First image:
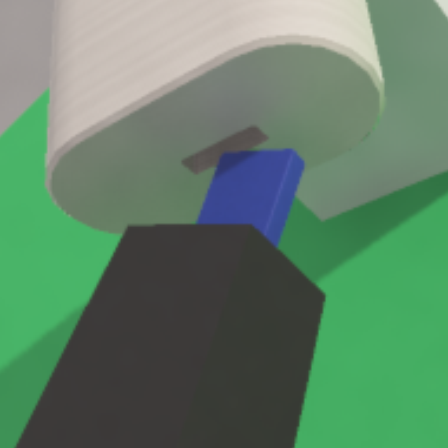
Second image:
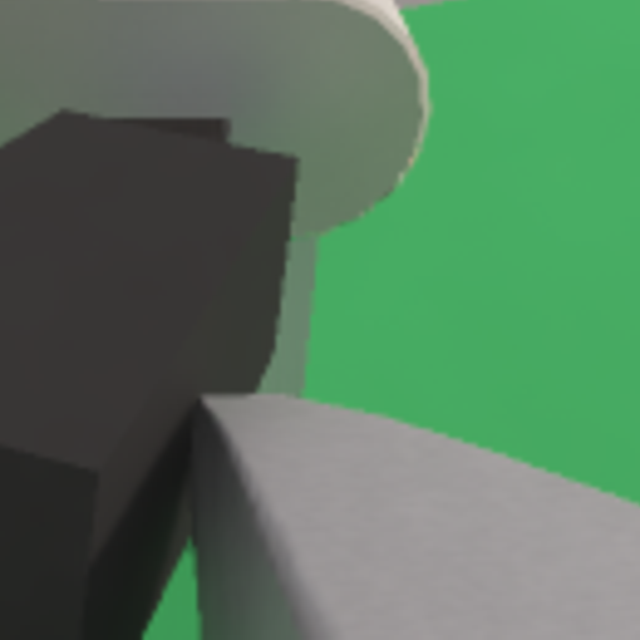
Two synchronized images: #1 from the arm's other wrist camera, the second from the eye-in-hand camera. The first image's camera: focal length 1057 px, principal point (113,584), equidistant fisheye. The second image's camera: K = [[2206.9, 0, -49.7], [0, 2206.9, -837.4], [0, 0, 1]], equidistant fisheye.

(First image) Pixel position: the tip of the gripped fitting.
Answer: (263,156)
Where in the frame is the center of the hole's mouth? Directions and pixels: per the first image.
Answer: (224,150)
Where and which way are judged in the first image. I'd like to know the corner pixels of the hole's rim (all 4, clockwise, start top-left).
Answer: (179,161), (254,124), (270,139), (195,175)
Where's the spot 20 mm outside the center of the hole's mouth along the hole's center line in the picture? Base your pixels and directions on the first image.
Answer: (235,312)
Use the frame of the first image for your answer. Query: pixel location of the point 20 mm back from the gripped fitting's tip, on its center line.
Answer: (200,335)
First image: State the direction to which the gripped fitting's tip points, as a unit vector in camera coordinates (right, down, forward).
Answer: [0.33, -0.94, 0.05]
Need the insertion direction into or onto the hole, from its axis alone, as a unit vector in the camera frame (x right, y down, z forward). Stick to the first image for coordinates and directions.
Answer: [0.00, -0.95, 0.31]
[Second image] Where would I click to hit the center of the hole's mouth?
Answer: (159,137)
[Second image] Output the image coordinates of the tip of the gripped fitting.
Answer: (229,160)
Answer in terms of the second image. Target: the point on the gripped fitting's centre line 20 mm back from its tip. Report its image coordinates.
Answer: (121,287)
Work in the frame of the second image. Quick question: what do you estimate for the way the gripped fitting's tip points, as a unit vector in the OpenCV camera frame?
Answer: [0.42, 0.04, 0.91]
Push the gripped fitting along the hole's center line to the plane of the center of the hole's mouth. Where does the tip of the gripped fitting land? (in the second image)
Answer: (224,141)
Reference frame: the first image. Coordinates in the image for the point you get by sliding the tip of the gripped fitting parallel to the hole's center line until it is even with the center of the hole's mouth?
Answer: (261,134)
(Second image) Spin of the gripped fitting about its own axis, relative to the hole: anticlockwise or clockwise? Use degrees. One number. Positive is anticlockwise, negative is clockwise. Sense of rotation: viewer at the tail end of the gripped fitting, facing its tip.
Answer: -2
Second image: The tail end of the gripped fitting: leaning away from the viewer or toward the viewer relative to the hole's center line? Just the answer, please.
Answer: toward
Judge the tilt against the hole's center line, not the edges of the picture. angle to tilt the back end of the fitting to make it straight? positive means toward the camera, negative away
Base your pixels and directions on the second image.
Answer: -8°
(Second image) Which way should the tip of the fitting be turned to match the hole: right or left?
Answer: Left
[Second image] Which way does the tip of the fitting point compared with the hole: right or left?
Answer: Right
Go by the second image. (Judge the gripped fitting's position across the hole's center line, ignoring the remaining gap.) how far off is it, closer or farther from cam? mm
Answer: farther, 1.3 mm
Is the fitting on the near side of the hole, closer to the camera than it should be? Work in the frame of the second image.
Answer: No
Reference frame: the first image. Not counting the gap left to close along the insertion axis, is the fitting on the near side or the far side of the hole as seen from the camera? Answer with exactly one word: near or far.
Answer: near
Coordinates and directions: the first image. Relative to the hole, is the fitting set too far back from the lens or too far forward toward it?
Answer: Too far forward toward the lens, 2.0 mm.
